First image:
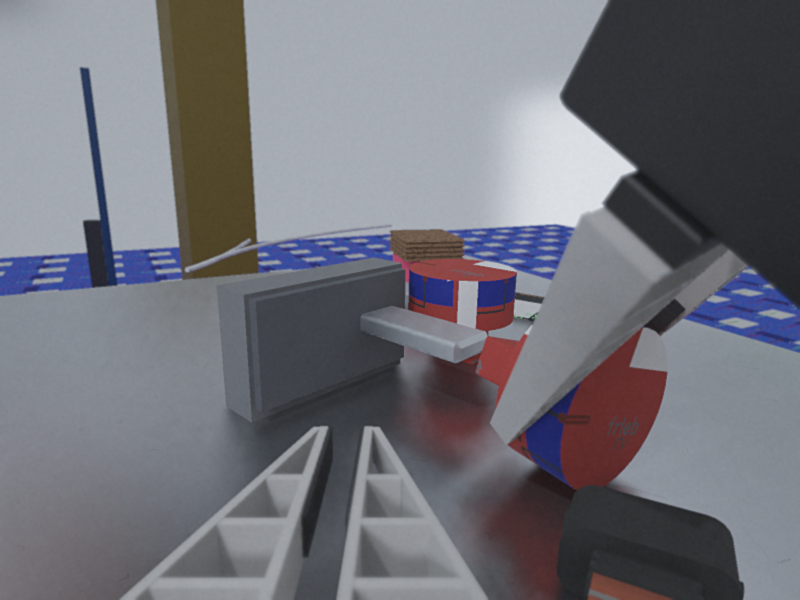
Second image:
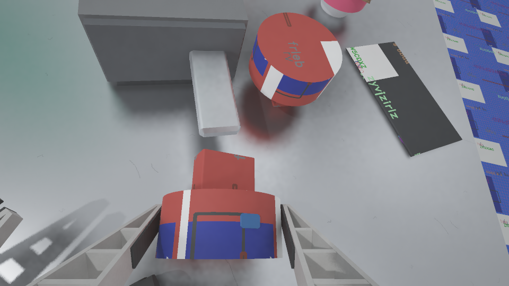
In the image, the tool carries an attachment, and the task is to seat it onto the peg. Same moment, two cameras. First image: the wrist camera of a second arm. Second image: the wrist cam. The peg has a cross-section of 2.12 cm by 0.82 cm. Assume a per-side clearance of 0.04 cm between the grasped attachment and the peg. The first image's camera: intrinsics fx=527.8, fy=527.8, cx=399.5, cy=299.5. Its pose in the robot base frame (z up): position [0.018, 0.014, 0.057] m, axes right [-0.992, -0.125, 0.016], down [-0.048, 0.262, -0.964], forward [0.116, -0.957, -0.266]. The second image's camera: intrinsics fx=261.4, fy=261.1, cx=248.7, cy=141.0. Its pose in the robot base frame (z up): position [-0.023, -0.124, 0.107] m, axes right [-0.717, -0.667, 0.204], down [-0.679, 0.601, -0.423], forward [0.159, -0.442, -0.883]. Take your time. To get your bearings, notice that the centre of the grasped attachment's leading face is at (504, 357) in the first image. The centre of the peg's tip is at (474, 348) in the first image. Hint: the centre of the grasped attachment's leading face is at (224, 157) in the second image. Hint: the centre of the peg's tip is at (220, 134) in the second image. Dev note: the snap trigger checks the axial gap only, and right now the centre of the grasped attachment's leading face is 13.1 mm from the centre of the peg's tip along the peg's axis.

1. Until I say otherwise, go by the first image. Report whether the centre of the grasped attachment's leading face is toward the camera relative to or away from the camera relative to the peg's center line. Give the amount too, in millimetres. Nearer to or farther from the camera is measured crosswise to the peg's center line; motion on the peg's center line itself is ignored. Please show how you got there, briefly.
The first image: leading end at (504, 357), peg at (474, 348)
The second image: leading end at (224, 157), peg at (220, 134)
Let g be the gap along the axis, d the offset away from the first image's camera, and s the offset downward in the first image
s ≈ 0.0 mm
In the first image it looks 11.1 mm out along the axis: 0.85 g + 0.53 d = 11.1
In the second image it looks 0.0 mm across the axis (right is positive): 0.83 d - 0.56 s = 0.0
Solving: g = 13.1 mm, d = 0.0 mm
So: 0.0 mm
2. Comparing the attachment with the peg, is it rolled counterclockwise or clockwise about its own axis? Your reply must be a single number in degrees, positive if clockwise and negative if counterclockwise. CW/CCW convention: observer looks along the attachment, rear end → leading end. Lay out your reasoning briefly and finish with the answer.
Across its leading end, its midline runs from (498, 375) to (510, 339)
Matched to the peg, that would run from (502, 375) to (506, 339)
So it's rolled about 17° clockwise
So: 17
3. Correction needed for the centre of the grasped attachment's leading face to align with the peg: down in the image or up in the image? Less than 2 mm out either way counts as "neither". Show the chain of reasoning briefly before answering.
Leading end at (504, 357), peg at (474, 348)
Gap along the axis ≈ 13.1 mm
Pushed straight on, it lands at (474, 348)
Its miss has a component of 0.1 px down in the image
Scale that way ≈ 2.65 px/mm
Offset = 0.1 / 2.65 = 0.0 mm
So: neither
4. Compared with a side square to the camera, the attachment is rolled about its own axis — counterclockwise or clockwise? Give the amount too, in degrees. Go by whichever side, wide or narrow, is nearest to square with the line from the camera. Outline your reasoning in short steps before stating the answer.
Across its leading end, its midline runs from (498, 375) to (510, 339)
Square to the camera, that would run from (496, 375) to (512, 340)
So it's rolled about 12° counterclockwise
So: counterclockwise, 12 degrees
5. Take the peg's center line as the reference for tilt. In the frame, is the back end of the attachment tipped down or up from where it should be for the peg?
down
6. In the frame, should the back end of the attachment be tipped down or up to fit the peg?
up
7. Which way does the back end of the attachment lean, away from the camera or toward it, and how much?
Toward the camera, 9 degrees.
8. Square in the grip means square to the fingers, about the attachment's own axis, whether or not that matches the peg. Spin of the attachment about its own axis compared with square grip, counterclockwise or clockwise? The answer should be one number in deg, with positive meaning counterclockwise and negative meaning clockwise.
-29
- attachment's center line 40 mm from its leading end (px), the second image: (221, 243)
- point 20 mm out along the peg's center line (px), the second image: (226, 170)
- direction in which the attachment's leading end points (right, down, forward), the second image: [0.00, -0.92, 0.39]
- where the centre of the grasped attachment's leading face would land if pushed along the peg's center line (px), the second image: (220, 134)
